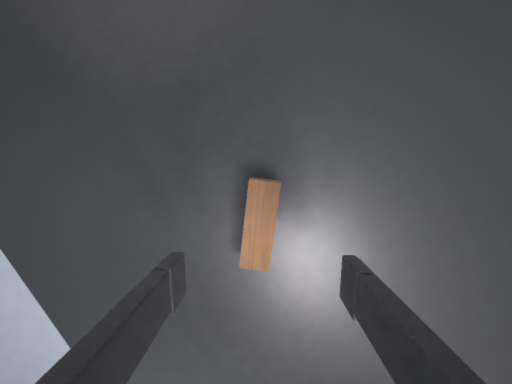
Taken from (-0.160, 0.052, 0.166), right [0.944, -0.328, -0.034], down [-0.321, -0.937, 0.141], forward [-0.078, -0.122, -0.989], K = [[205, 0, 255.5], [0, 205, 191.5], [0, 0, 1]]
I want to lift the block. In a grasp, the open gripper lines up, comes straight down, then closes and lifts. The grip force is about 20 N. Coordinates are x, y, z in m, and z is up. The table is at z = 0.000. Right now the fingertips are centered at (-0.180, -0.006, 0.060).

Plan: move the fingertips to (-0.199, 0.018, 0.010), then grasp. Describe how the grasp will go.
It's held firmly, and lifts cleanly.

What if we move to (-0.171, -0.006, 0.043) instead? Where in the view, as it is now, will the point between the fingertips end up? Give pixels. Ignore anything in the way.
(275, 255)

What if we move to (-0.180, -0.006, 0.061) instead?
(262, 275)

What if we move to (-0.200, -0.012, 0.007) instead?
(241, 253)
